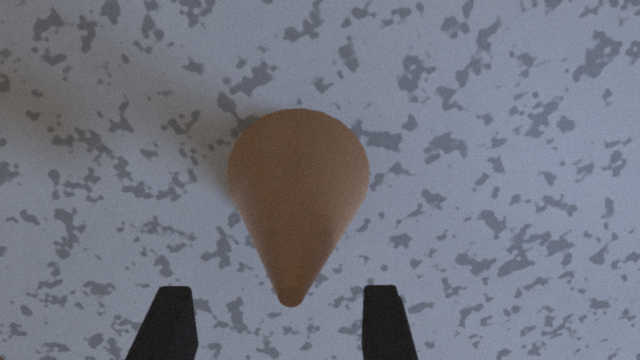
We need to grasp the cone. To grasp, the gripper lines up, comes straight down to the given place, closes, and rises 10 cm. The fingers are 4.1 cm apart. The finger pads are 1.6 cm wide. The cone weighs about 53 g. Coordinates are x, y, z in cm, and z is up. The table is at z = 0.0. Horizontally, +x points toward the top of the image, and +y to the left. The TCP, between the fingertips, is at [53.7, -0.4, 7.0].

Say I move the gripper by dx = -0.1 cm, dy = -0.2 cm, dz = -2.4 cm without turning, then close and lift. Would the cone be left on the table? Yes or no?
No
